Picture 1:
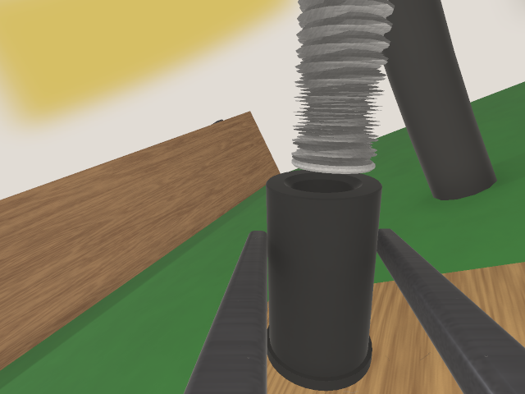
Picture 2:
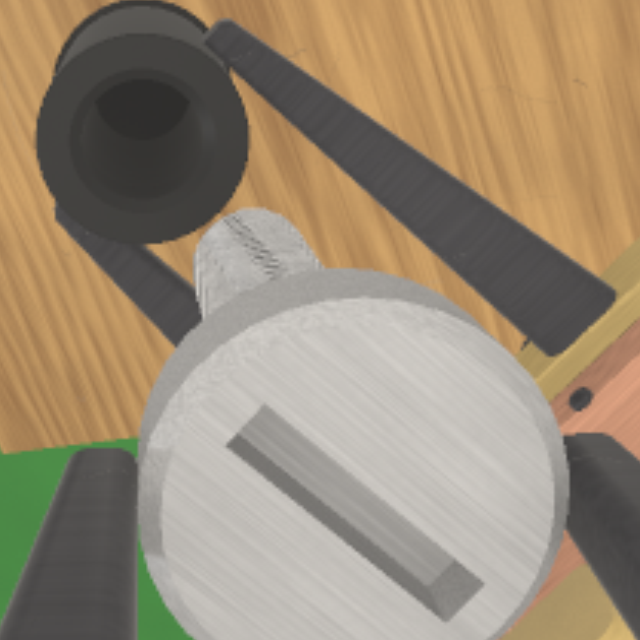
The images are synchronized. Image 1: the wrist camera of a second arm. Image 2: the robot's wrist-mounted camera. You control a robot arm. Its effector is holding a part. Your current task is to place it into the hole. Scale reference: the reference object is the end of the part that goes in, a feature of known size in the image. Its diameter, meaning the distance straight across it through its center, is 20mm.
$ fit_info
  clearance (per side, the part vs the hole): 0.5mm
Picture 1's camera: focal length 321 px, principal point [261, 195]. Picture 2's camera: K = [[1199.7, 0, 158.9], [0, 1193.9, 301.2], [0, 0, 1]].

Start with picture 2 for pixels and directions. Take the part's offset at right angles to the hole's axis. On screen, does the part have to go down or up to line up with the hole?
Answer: Up
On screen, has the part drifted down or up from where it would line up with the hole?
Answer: Down
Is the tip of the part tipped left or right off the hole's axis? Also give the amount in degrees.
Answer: 0°
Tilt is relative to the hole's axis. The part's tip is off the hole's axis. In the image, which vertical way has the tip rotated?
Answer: Down
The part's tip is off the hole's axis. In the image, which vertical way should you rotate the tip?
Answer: Up
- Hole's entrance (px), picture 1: [322, 181]
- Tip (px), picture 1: [332, 166]
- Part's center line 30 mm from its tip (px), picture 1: [343, 26]
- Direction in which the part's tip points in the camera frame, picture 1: [-0.02, 0.96, 0.26]
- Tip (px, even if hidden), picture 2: [251, 265]
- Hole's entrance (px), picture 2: [142, 142]
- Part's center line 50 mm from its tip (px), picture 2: [287, 352]
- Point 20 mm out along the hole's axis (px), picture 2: [142, 165]
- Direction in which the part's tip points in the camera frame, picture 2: [-0.02, -0.25, 0.97]
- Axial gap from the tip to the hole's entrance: 1.07 cm
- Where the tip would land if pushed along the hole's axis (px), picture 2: [245, 248]
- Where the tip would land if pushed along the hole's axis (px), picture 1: [330, 208]
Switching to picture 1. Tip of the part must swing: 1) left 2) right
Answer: 2
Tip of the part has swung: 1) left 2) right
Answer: 1
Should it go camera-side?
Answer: No.
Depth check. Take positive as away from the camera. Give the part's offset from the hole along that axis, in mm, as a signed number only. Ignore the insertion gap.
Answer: -25.9
